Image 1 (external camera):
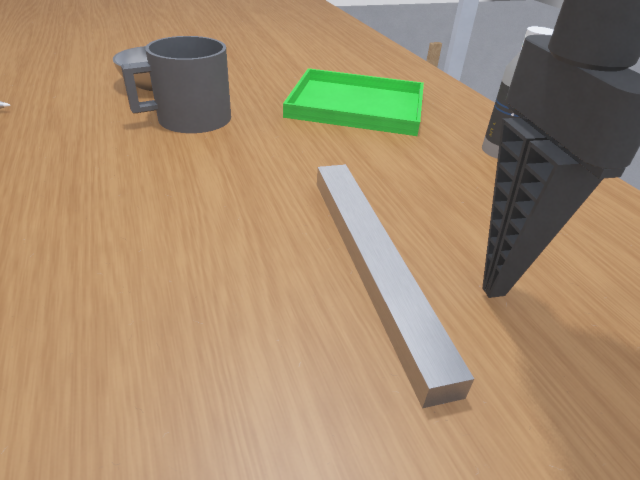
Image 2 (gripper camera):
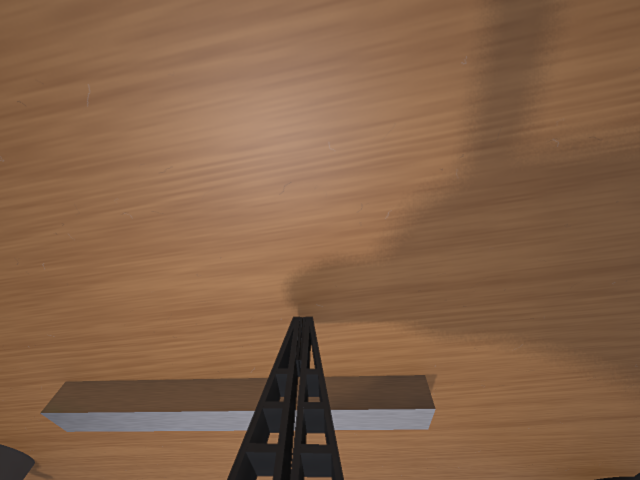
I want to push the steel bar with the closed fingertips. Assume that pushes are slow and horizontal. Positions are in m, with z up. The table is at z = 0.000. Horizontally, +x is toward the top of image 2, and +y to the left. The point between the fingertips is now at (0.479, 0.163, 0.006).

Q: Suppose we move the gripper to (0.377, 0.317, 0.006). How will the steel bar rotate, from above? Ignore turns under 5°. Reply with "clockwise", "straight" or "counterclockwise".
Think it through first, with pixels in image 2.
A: The push goes from (303, 325) to (100, 409).
In image 2, it goes mostly left.
The center of mass is at (239, 404). Projected to the push's height, it's at (240, 397).
The push's line passes above the center of mass.
Pushing left, above the center of mass, turns it counterclockwise.
Answer: counterclockwise
